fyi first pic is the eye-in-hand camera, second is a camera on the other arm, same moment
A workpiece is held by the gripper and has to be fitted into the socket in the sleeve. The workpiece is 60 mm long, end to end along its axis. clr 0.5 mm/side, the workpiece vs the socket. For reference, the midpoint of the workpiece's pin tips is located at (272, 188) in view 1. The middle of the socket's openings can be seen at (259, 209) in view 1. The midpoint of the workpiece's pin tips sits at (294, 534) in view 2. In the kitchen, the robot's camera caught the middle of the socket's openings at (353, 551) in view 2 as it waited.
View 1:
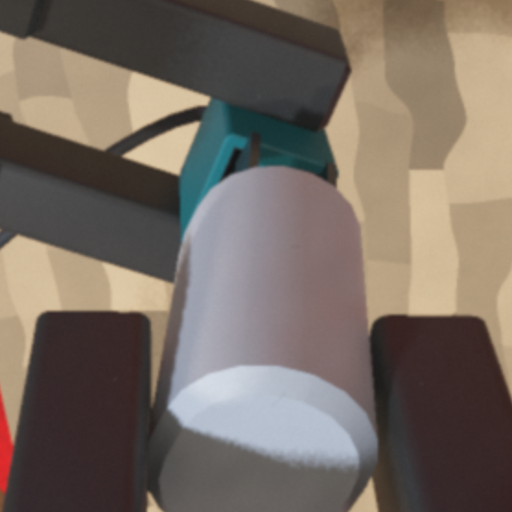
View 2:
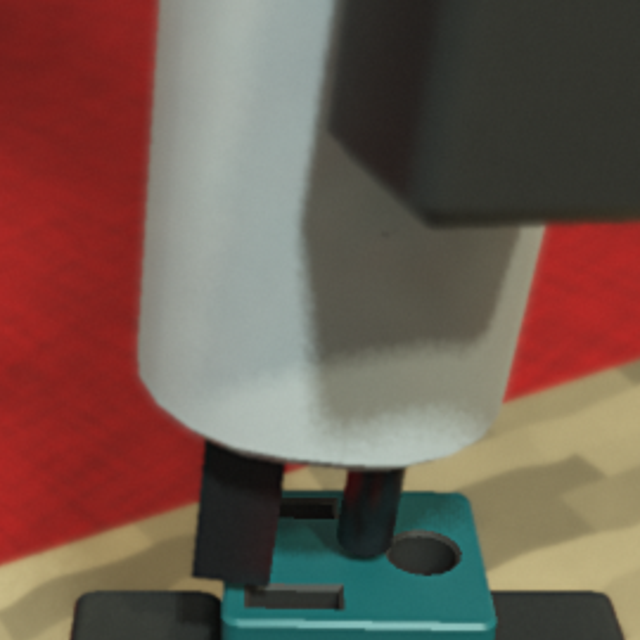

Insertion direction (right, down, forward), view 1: [-0.02, -0.44, 0.90]
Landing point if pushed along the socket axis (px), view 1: (271, 183)
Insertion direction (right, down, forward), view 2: [0.00, 0.88, 0.47]
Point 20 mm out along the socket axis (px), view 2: (364, 342)
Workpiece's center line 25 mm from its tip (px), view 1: (267, 283)
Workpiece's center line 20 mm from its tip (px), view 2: (324, 336)
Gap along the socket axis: 1.6 mm
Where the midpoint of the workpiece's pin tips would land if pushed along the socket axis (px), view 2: (294, 549)
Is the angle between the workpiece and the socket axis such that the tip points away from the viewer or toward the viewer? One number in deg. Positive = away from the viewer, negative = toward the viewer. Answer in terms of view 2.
5
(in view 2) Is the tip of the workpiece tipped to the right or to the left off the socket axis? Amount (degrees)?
6° left
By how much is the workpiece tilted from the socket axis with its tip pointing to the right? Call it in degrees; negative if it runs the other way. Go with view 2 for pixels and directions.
-6
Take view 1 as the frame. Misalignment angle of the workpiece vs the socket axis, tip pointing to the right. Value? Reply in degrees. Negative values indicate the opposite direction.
7
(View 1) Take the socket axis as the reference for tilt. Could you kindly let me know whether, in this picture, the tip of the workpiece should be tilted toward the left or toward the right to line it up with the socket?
The tip should be tilted toward the left.
